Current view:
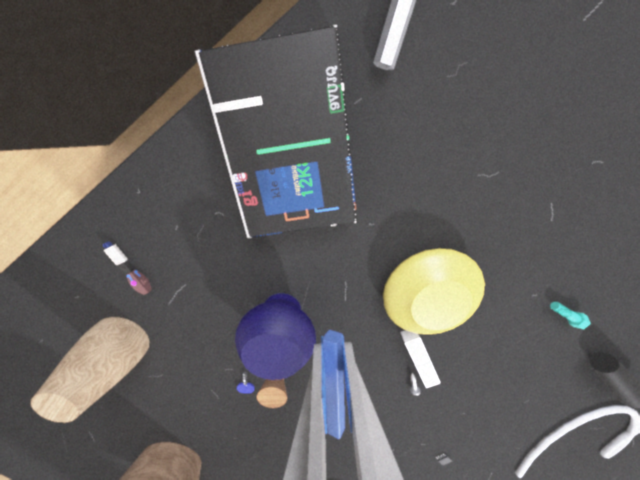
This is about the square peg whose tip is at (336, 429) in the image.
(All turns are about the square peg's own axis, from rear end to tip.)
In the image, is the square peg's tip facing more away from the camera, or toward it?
Away
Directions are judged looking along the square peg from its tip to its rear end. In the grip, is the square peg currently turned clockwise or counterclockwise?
Counterclockwise
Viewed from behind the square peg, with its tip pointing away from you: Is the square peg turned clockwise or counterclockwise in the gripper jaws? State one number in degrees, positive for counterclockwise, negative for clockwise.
-29
